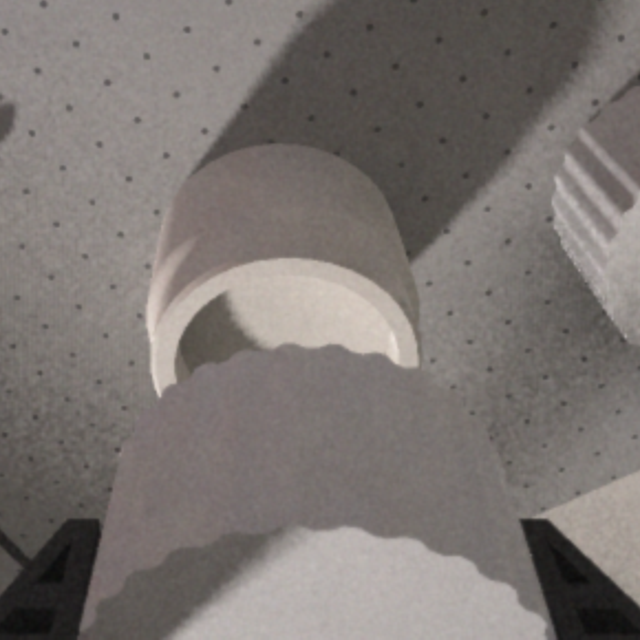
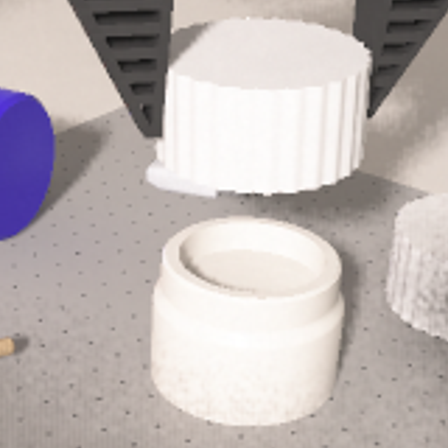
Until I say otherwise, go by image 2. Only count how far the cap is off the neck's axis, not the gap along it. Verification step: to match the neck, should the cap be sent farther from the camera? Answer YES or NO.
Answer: NO
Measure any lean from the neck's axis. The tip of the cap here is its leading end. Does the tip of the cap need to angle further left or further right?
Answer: Further left
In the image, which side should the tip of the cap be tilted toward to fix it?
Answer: Left
